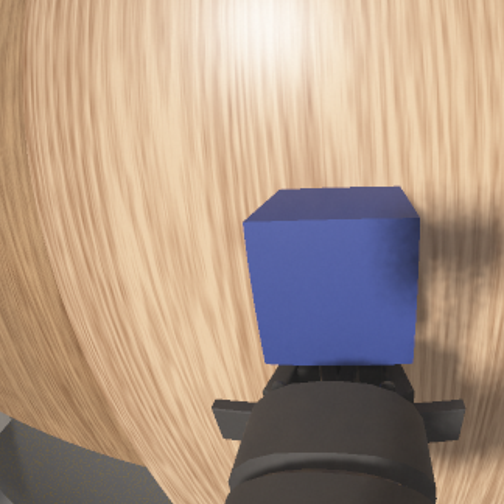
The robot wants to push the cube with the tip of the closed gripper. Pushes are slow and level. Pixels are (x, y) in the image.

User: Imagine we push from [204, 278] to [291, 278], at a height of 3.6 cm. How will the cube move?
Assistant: It slides along with almost no turn.

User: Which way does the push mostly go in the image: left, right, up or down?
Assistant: right
